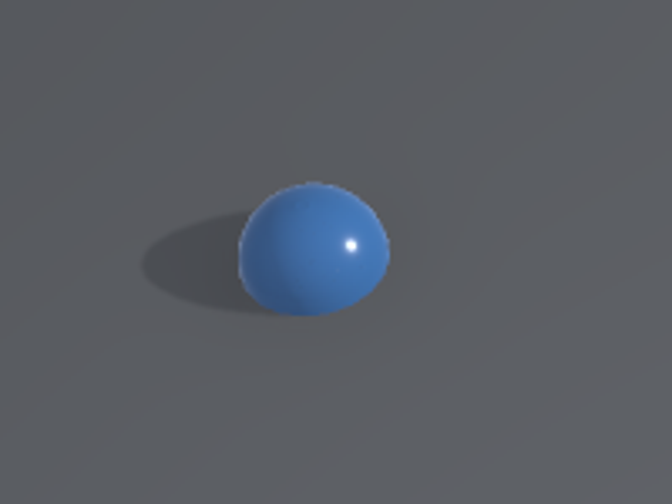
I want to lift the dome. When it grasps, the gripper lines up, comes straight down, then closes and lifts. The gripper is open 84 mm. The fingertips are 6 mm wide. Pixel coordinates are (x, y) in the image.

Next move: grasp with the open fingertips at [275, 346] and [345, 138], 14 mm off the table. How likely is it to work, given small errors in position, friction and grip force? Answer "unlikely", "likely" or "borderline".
borderline
